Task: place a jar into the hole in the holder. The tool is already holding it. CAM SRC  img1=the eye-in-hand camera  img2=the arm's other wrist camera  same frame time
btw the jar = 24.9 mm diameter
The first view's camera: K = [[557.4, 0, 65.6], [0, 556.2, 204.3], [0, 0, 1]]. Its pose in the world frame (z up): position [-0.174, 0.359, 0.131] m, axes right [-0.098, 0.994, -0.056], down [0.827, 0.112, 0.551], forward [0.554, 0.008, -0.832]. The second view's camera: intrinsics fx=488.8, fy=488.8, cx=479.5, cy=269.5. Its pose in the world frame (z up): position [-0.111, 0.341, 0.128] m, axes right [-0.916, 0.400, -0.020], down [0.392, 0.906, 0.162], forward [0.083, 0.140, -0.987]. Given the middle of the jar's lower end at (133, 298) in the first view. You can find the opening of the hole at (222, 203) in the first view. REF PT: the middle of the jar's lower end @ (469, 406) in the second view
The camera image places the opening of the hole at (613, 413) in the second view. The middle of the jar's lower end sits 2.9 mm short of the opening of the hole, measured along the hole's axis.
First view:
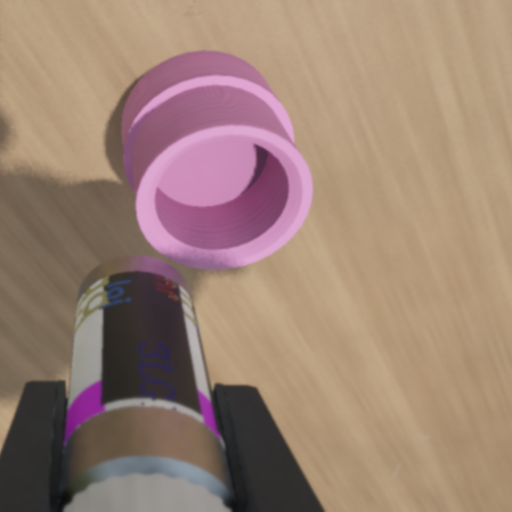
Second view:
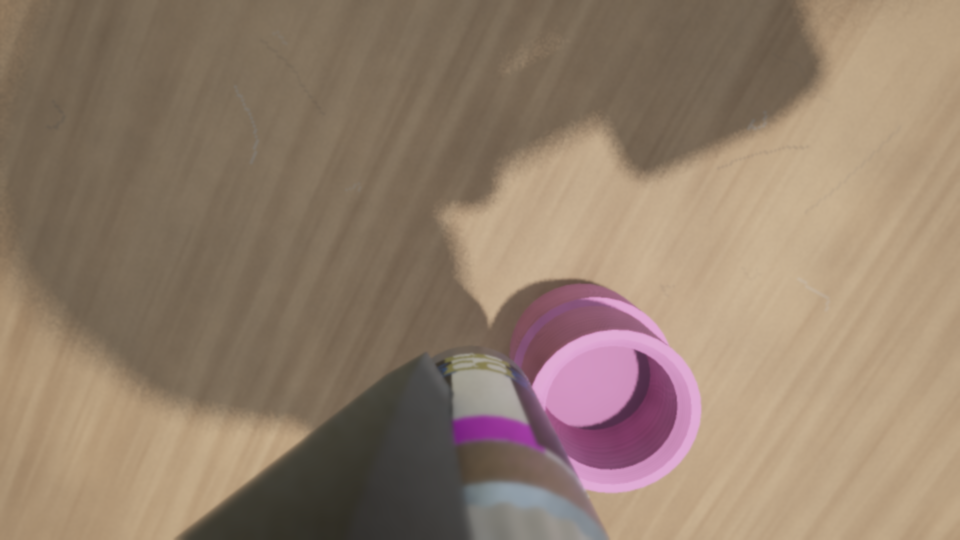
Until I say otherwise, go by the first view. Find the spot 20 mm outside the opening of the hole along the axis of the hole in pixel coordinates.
(243, 268)
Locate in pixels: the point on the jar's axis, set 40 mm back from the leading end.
(142, 453)
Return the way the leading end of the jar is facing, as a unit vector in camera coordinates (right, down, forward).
[0.07, -0.46, 0.89]
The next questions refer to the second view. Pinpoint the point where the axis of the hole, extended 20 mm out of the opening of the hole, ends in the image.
(645, 470)
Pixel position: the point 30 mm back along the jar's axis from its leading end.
(478, 491)
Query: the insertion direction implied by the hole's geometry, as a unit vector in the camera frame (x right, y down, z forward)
[0.02, -0.16, 0.99]
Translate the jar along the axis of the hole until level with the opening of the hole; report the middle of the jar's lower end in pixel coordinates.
(469, 400)
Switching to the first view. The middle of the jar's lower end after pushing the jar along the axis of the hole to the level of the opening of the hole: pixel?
(133, 289)
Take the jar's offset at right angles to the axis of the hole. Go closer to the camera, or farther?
Closer.
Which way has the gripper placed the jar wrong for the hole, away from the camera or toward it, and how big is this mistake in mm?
Away from the camera, 19.1 mm.
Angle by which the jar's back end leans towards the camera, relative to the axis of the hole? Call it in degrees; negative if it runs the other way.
6.2
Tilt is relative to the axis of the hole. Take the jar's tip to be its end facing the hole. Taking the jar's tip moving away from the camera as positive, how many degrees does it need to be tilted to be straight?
-6.2°
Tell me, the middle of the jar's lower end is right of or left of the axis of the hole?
Left
